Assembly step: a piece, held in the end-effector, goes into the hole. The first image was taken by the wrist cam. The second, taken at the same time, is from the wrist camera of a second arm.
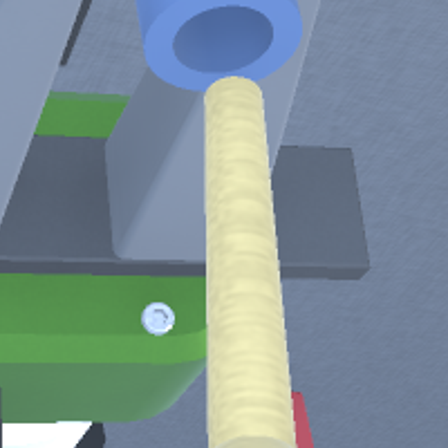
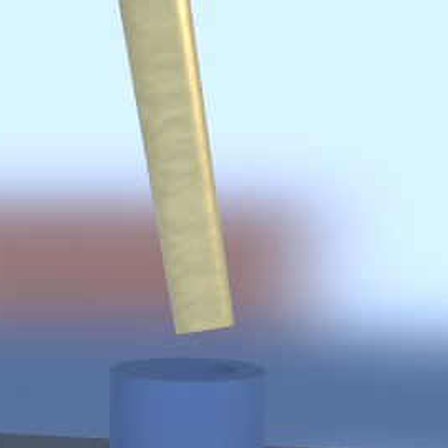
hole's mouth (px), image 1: [223, 40]
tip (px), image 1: [233, 98]
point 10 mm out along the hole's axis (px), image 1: [239, 120]
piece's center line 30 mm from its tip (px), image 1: [245, 335]
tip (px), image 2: [205, 329]
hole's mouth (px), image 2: [187, 368]
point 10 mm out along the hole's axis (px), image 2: [189, 270]
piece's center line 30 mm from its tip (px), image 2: [157, 24]
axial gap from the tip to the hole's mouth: 4.5 mm
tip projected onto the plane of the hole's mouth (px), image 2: [204, 374]
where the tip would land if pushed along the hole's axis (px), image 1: [226, 63]
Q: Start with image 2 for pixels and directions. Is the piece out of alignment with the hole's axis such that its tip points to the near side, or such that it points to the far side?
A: near side
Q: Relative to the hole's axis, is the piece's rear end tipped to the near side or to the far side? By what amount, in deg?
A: far side, 6°
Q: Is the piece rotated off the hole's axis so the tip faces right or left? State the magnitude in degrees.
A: right, 10°
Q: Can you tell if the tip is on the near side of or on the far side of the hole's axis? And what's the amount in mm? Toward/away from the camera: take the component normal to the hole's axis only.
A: near side, 3.3 mm
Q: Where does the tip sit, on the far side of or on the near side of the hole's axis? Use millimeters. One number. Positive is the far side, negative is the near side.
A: -3.3
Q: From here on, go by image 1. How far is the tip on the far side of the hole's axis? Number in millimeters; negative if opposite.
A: 3.7
